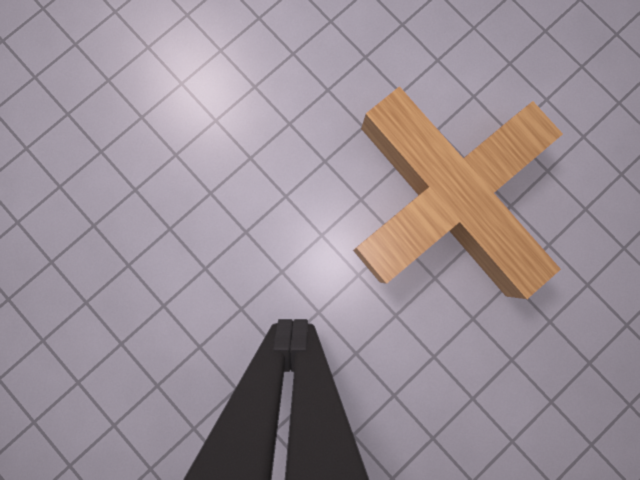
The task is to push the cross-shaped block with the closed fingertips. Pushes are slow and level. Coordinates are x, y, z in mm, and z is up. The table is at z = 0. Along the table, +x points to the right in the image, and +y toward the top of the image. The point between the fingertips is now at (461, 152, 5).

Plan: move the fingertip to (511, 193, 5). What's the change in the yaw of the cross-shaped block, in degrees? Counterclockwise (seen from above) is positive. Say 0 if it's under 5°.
0

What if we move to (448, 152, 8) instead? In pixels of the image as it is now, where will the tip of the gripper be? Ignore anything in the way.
(260, 331)
